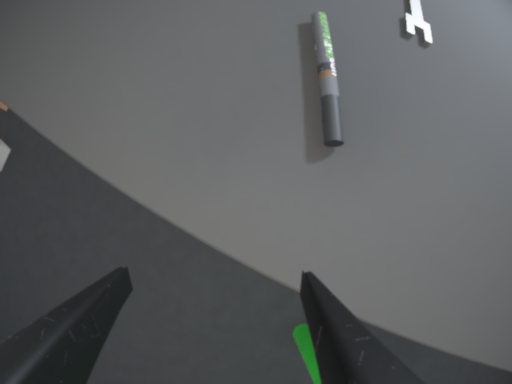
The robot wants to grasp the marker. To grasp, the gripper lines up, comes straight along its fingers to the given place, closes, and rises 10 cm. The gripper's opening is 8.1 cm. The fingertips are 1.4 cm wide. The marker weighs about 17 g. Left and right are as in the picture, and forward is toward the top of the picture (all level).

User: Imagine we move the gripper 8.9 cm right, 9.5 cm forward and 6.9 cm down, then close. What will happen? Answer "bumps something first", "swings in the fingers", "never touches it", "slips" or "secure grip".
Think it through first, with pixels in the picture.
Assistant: Open fingertips: (291, 138) and (385, 142)
Their height above the table: 0.7 cm
Way in: clear.
The fingers overlap it by 1.0 cm from their tips.
Width at the pads: 1.5 cm
Once gripped, the pads press on it head-on.
Weight: about 17 g
Center of mass: (326, 70)
The pads can hold that.
Answer: secure grip
